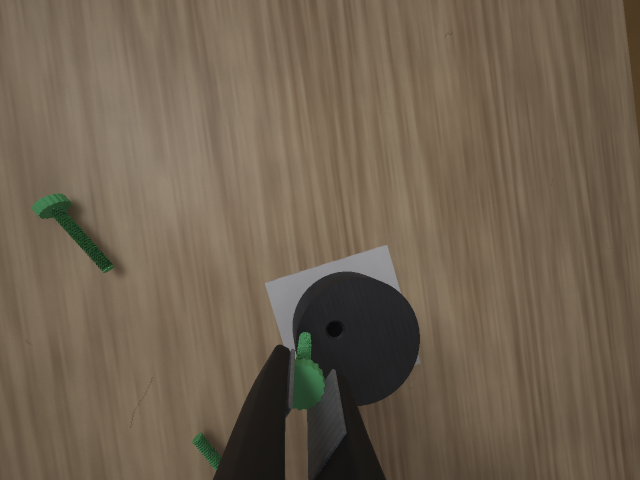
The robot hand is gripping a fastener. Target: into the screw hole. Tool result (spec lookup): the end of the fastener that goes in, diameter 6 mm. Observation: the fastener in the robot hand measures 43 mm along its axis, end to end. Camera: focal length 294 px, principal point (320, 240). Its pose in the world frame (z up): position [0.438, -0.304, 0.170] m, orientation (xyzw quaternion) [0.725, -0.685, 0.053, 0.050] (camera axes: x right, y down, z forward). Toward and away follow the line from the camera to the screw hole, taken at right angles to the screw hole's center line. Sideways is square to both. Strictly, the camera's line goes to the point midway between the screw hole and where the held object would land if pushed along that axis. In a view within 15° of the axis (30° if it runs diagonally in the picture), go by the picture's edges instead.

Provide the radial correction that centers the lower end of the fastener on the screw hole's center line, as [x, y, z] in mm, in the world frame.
[2.4, -14.7, 0.0]
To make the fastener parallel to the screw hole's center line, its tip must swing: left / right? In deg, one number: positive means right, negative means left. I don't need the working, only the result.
-7
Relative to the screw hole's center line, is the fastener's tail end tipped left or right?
Left
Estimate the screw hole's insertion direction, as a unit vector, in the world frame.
[0.00, 0.00, -1.00]
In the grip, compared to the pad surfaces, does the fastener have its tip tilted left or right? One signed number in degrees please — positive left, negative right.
-6
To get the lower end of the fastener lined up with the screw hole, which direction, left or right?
Right
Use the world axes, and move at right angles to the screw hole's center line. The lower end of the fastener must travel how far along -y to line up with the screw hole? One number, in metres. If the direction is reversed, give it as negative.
0.0147
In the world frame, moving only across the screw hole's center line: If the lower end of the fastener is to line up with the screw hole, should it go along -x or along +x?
+x
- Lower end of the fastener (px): (305, 338)
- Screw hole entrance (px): (335, 330)
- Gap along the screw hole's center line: 0.0046 m
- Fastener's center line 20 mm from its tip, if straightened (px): (310, 355)
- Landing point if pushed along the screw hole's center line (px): (304, 334)
